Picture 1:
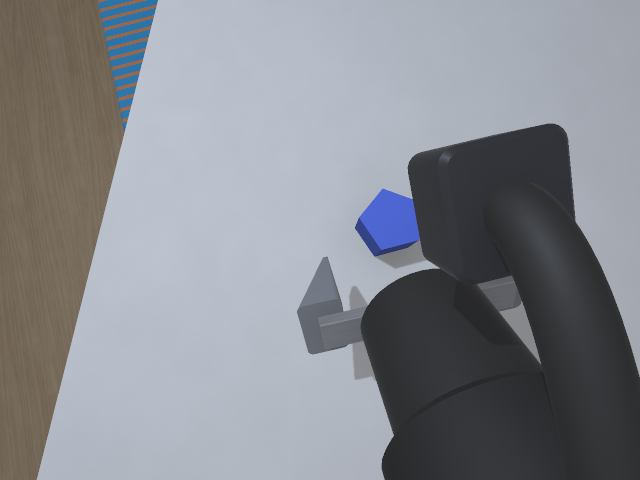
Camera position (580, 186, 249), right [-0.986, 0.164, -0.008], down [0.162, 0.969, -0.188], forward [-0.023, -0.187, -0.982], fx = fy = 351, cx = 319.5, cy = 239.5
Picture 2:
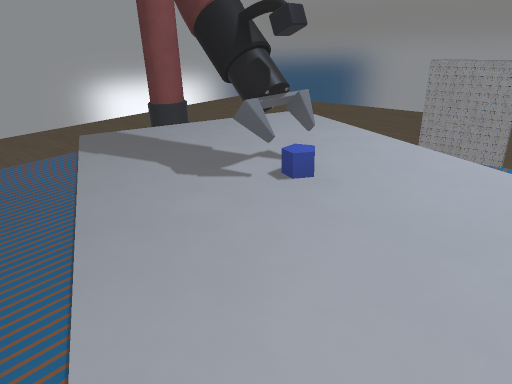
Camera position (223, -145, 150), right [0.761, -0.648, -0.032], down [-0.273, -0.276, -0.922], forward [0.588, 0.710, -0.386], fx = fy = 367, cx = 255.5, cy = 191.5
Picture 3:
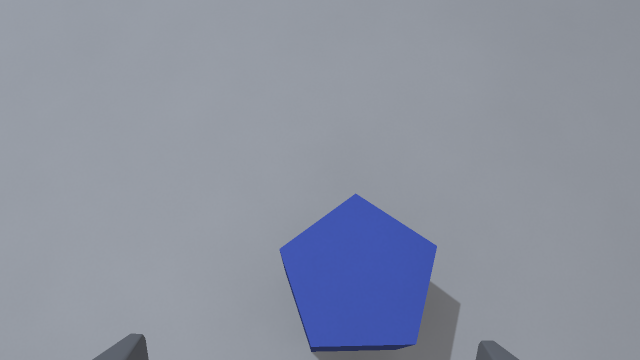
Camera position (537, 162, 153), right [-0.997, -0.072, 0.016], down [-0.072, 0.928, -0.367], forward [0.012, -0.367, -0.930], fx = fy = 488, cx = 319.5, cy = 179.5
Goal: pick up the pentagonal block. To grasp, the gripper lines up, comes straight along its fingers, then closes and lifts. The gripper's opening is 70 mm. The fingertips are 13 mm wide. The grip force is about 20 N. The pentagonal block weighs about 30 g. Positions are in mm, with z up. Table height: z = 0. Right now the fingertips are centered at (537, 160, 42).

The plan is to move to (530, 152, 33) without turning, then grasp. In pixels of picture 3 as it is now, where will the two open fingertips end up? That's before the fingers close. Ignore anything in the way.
(196, 323) and (491, 329)

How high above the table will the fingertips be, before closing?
33 mm

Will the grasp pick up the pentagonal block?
No
